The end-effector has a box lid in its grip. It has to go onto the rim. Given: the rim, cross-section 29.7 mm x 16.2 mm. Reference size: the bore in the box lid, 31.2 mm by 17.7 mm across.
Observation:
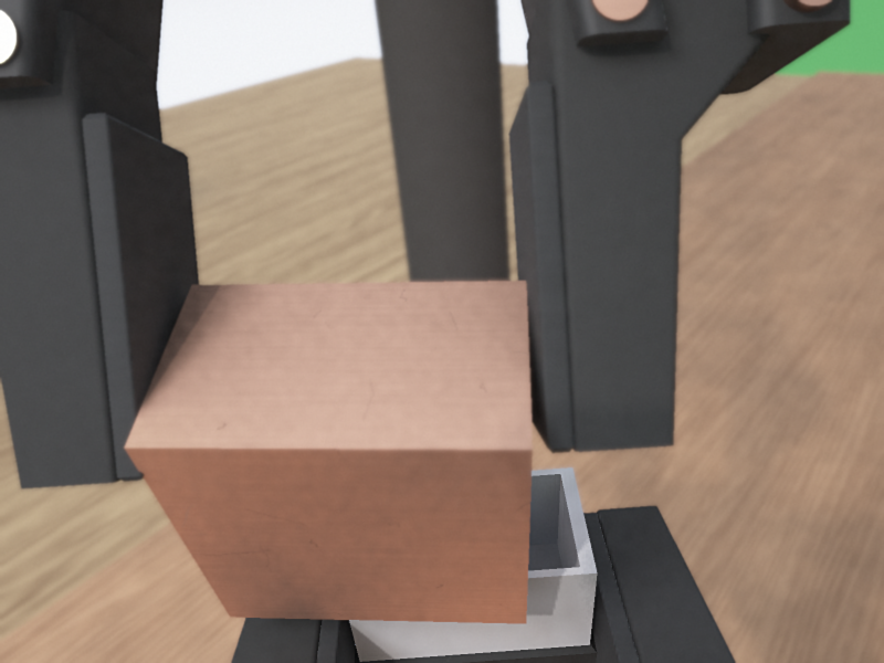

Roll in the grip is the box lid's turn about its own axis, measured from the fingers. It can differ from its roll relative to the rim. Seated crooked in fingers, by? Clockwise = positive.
+5°
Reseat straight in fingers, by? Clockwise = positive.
-5°
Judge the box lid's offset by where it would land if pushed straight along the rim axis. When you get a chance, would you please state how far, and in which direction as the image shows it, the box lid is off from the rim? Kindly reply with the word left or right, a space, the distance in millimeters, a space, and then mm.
left 9.9 mm
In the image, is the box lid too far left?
Yes
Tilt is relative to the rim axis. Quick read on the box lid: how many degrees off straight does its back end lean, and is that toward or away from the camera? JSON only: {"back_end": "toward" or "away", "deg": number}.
{"back_end": "toward", "deg": 8}
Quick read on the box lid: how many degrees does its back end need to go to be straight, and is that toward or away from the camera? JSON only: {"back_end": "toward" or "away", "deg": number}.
{"back_end": "away", "deg": 8}
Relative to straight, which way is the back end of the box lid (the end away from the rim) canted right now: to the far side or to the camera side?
Camera side
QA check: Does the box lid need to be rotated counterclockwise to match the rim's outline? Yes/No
Yes
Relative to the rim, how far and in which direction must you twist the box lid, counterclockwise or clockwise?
Twist it 6° counterclockwise.
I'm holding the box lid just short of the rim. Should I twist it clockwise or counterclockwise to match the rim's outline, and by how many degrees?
Counterclockwise, 6 degrees.
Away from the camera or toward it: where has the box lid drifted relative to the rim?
Toward it
